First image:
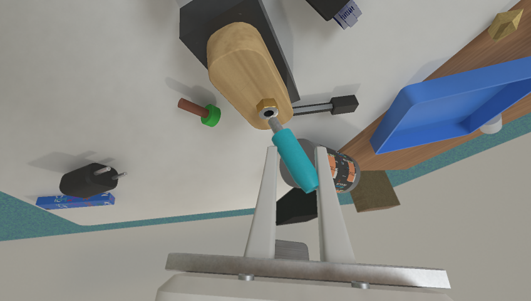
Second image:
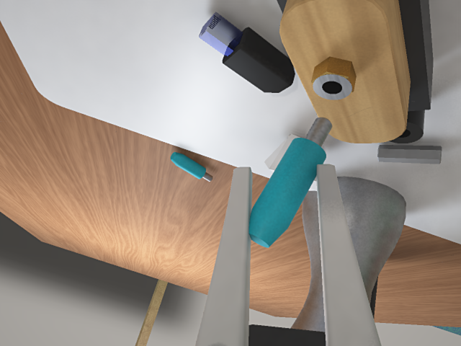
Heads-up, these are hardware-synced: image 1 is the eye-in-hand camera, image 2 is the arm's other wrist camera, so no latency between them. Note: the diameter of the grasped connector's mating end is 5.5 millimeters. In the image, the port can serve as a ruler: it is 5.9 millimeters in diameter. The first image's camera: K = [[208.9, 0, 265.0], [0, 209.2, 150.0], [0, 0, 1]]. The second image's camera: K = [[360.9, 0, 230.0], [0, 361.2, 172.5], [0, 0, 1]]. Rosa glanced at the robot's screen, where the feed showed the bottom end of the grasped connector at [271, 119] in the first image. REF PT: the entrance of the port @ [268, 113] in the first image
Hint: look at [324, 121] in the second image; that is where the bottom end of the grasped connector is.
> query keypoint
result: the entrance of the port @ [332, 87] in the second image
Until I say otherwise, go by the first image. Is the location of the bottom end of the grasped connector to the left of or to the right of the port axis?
Right
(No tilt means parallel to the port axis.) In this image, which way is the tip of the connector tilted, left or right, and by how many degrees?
Left, 15.2 degrees
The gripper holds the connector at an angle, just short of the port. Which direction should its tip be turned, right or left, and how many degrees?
Right, 15.2 degrees
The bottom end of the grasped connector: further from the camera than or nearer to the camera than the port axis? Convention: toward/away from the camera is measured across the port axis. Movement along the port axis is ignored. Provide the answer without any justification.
Nearer
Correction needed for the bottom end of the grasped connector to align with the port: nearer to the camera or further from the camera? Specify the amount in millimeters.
Further, 5.6 mm
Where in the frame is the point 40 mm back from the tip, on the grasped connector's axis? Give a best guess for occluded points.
[311, 185]
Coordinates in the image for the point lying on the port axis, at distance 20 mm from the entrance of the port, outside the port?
[275, 143]
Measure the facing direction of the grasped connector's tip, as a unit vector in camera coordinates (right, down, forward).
[-0.42, -0.80, 0.42]
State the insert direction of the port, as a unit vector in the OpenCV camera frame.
[-0.17, -0.88, 0.45]
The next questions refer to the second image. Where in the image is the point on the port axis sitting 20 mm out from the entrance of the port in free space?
[320, 144]
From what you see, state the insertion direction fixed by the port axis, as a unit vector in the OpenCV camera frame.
[0.27, -0.88, 0.40]
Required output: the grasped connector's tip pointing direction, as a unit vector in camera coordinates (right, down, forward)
[0.51, -0.80, 0.32]
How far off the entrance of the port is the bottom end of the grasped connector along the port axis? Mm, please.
8.3 mm
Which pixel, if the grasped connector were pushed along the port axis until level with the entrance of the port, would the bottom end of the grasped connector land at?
[329, 99]
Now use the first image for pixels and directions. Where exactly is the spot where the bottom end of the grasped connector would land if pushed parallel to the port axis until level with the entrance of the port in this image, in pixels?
[268, 107]
